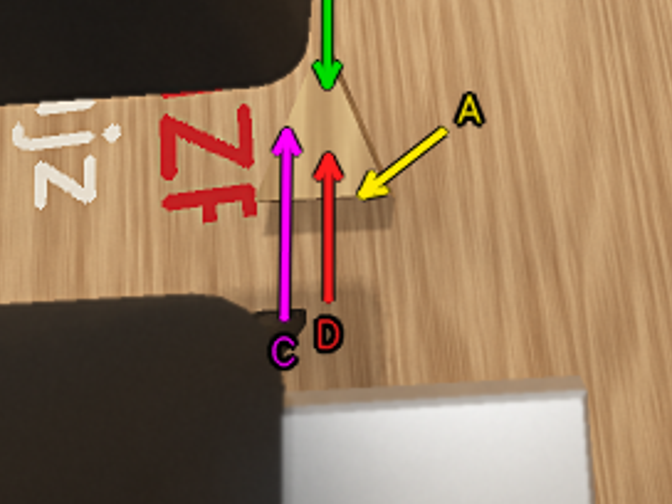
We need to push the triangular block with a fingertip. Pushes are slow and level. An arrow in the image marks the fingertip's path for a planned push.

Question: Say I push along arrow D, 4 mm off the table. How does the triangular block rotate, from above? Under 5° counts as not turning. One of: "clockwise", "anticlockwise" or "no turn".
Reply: no turn
